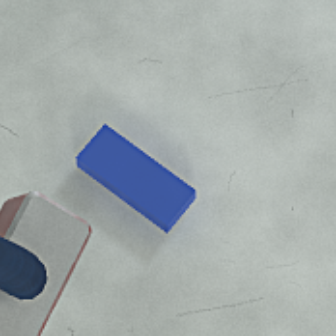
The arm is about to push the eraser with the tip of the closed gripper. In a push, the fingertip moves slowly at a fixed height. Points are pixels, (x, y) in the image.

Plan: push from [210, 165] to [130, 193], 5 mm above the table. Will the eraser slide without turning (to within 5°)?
No

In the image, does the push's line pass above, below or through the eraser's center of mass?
Below it

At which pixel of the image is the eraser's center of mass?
[135, 178]

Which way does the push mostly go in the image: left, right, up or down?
left
